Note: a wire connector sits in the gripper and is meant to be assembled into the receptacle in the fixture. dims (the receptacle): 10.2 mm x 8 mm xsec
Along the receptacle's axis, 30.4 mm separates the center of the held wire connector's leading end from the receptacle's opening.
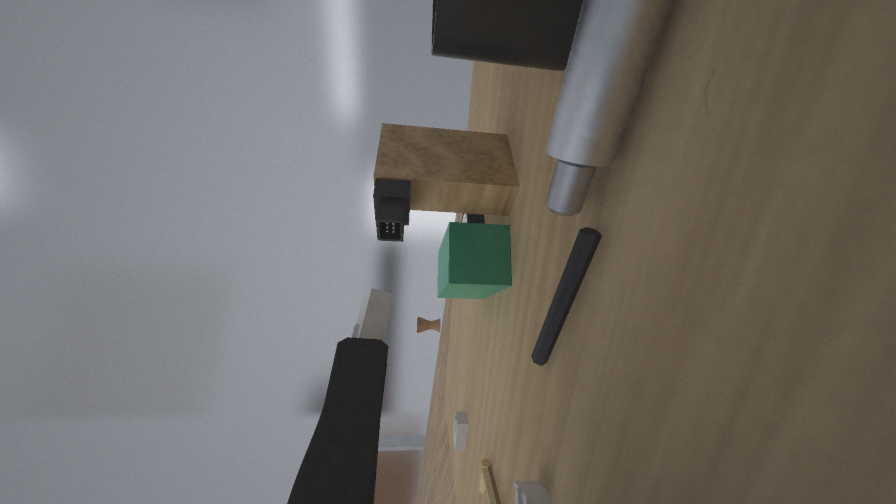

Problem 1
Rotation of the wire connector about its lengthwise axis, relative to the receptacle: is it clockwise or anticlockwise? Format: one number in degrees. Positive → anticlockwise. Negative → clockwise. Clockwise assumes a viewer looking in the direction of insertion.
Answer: -22
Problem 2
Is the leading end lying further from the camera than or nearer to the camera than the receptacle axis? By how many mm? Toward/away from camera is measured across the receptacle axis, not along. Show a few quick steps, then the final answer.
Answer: Leading end at (378, 295), receptacle at (390, 231)
Gap along the axis ≈ 30.4 mm
Pushed straight in, it lands at (386, 226)
Its miss has a component of 3.8 px nearer to the camera
Scale that way ≈ 1.64 px/mm
Offset = 3.8 / 1.64 = 2.3 mm
Answer: nearer, 2.3 mm
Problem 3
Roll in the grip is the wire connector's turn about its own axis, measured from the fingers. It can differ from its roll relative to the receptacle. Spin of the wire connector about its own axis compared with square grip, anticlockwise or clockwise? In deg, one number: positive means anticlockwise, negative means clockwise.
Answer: -19
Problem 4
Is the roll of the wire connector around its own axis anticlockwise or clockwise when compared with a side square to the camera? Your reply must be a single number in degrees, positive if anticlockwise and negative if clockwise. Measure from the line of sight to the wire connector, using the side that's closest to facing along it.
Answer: -13
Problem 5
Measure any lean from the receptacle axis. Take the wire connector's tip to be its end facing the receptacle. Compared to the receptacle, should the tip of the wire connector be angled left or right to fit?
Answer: Left.
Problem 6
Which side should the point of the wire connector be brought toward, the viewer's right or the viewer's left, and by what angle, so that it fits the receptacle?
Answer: The viewer's left, 7°
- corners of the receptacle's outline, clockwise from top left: (379, 222), (400, 223), (400, 239), (380, 238)
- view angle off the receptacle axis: 50 degrees
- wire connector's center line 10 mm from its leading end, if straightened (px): (375, 323)
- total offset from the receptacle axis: 2.9 mm
